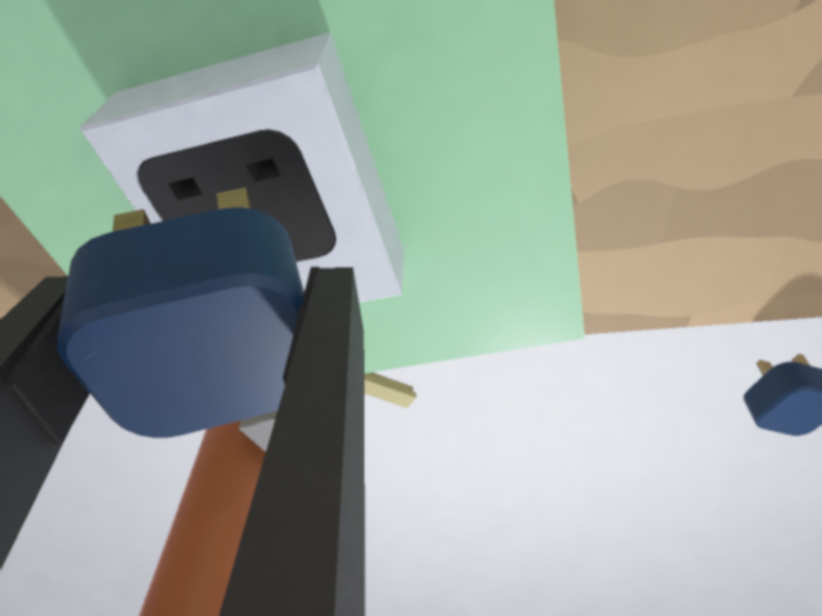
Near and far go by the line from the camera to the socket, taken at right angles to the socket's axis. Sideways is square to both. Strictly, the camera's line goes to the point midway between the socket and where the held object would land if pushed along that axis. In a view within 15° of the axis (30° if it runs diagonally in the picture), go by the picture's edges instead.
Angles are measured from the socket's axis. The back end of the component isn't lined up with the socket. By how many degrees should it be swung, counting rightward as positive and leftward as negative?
-17°
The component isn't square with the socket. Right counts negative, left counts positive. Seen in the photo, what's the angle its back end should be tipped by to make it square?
17°
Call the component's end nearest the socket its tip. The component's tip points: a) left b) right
a
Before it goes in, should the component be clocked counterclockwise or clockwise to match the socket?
counterclockwise
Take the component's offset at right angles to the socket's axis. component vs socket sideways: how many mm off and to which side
6.0 mm, left
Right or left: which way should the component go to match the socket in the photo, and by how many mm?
Right, 6.0 mm
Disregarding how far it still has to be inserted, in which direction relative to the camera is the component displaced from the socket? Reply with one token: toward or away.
toward
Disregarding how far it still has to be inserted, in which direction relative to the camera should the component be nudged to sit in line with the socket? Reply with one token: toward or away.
away
